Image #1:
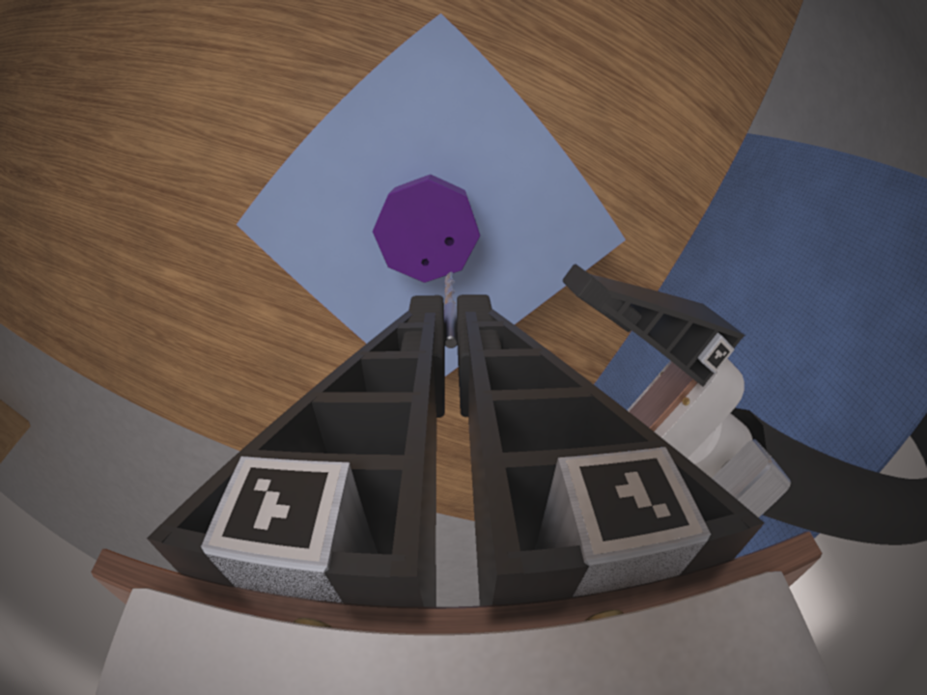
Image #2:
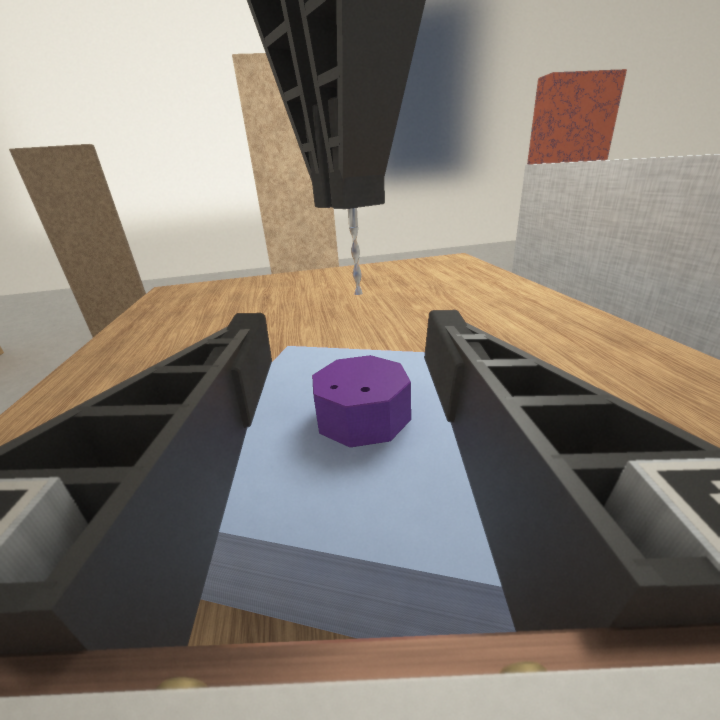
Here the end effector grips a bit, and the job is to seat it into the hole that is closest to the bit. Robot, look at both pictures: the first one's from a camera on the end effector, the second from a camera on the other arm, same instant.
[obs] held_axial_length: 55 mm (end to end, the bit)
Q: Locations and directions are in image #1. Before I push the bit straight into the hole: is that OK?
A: Yes. It's lined up and straight, so slide it straight in.
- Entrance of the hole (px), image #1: [449, 241]
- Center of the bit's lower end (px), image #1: [449, 276]
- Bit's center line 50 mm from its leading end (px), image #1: [450, 335]
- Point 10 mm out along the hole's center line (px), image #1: [449, 246]
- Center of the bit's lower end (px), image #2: [358, 294]
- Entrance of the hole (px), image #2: [365, 389]
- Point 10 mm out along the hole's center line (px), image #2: [364, 373]
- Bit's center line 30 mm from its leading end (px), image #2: [353, 227]
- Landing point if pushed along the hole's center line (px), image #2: [365, 389]
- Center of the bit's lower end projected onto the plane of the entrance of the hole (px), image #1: [449, 241]
